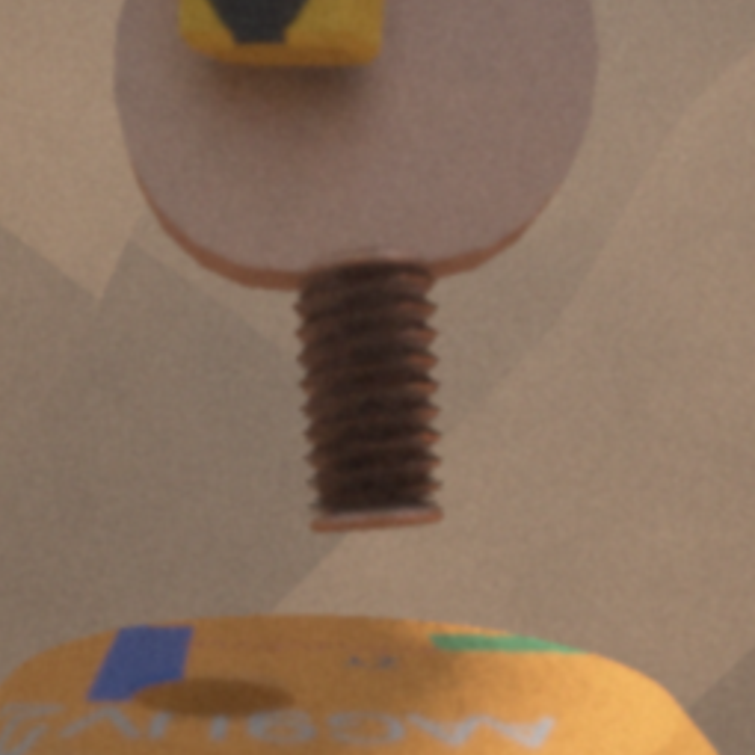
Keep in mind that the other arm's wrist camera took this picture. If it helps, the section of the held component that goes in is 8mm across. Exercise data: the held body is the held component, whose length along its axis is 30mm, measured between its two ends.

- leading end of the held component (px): (376, 526)
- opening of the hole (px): (214, 692)
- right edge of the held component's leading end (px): (444, 521)
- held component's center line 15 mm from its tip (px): (360, 230)
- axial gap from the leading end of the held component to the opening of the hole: 7.0 mm
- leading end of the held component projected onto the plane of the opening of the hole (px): (369, 650)
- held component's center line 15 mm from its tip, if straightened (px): (394, 218)
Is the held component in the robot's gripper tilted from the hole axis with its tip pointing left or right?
right
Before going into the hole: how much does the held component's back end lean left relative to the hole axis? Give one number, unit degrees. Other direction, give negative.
6
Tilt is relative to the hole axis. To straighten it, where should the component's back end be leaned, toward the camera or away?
It should be leaned toward the camera.
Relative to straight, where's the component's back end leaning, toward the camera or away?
It's leaning away from the camera.
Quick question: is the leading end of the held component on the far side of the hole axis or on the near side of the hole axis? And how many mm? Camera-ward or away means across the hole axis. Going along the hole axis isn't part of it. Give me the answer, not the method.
10.6 mm to the far side
